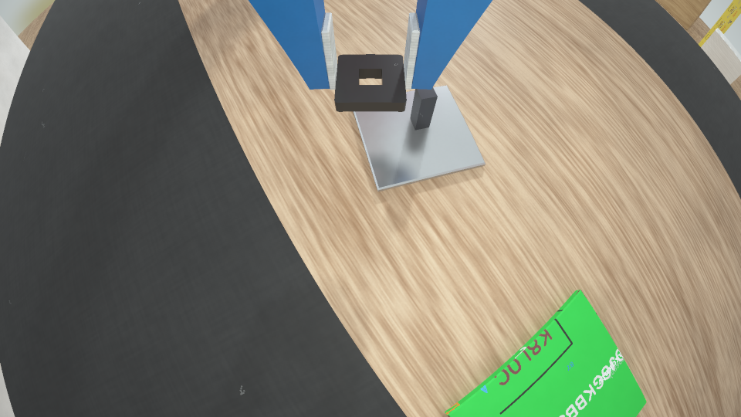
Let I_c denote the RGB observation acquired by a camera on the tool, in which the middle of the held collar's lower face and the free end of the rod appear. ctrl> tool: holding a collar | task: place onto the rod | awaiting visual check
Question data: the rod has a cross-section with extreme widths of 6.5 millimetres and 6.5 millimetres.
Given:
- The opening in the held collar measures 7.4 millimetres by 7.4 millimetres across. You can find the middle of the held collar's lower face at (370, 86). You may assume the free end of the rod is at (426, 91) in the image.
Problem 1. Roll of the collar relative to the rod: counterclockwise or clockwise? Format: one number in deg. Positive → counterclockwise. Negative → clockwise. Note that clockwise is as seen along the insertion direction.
-15.2

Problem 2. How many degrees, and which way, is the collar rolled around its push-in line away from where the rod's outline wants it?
15.2° clockwise.

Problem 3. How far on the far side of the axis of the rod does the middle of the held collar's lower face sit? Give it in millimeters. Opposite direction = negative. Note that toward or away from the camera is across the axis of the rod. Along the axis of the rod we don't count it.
-11.8

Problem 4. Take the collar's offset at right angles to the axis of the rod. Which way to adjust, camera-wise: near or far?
Far.

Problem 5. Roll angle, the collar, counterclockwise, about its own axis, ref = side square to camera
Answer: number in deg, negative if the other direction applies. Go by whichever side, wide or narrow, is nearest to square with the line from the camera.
0.0

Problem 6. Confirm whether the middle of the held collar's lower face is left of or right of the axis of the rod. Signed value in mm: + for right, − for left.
-19.8

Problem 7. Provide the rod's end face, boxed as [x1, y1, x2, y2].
[415, 84, 437, 99]

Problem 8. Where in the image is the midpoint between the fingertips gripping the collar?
(370, 79)

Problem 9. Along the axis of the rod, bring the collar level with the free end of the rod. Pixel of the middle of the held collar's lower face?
(370, 108)
